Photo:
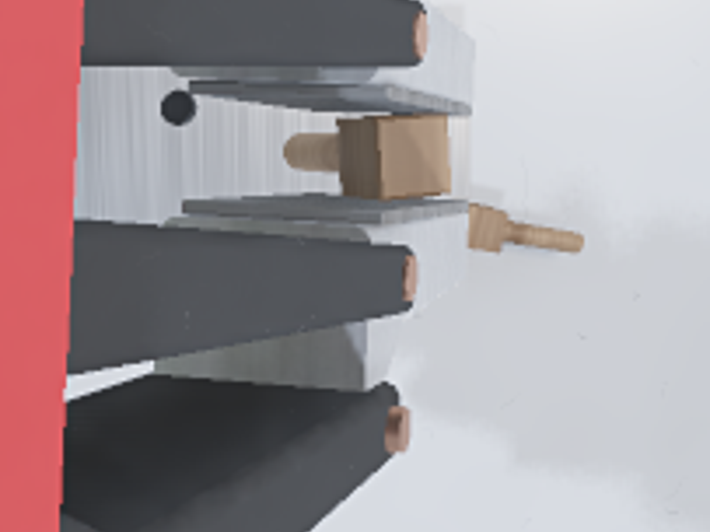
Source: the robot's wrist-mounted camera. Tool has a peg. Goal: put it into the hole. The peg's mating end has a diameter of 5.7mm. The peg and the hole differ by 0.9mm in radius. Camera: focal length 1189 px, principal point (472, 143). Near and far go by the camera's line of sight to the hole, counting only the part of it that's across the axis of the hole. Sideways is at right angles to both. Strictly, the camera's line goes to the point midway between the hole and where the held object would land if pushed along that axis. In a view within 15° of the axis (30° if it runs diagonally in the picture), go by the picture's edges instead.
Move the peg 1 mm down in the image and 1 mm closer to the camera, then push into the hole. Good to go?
Not yet. That move goes the wrong way. Swing the peg's rear end 7 degrees down in the image, pivoting on its tip. Move the peg 1 mm down in the image and 1 mm farther from the camera. Then guide it straight in.
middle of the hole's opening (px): (178, 107)
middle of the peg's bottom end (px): (300, 151)
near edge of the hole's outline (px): (162, 101)
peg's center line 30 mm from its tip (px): (386, 155)
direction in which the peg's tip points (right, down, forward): [-0.50, -0.01, 0.87]
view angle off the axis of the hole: 16 degrees
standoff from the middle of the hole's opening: 71 mm
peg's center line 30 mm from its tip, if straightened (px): (383, 183)
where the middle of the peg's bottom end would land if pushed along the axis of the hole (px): (176, 102)
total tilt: 7 degrees
